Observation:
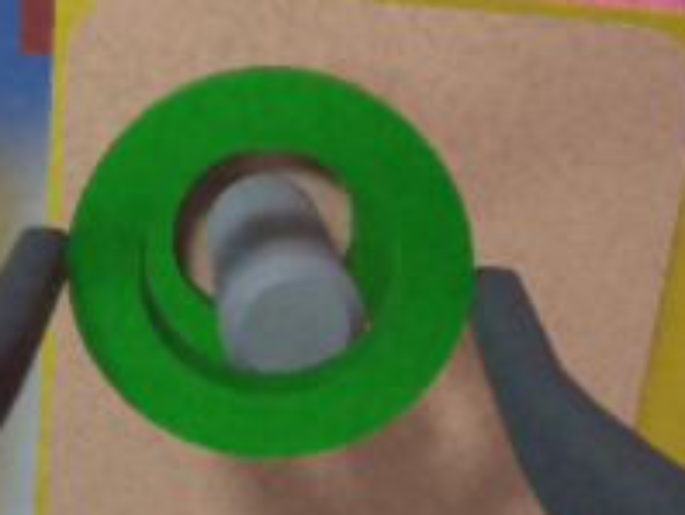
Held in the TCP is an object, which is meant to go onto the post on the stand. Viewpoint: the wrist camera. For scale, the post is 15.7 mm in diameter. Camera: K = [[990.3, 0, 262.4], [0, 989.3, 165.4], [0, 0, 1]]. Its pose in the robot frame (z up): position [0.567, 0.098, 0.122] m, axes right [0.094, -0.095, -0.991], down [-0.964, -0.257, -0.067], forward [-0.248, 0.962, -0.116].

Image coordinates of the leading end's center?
[269, 257]

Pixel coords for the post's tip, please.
[294, 331]

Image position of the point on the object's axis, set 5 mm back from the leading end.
[270, 275]

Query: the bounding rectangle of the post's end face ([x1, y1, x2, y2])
[239, 279, 349, 381]

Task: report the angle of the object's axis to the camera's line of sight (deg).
20°

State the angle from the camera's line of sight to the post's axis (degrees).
25°

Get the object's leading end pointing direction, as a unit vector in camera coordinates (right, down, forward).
[0.00, -0.25, 0.97]

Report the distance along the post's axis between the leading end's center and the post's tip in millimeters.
2 mm

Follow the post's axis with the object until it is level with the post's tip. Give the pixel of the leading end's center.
[267, 250]

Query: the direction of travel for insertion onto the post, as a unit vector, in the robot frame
[0.00, 1.00, 0.00]

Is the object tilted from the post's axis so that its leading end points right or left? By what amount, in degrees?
Right, 5°

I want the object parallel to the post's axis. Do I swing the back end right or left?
Right

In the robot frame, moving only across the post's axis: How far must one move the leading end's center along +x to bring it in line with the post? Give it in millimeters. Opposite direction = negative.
-9

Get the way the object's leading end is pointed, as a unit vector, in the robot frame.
[0.00, 1.00, -0.10]

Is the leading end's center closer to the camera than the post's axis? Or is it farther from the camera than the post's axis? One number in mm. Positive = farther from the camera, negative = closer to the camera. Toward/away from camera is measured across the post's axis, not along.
-9

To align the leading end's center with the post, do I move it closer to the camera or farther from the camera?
Farther
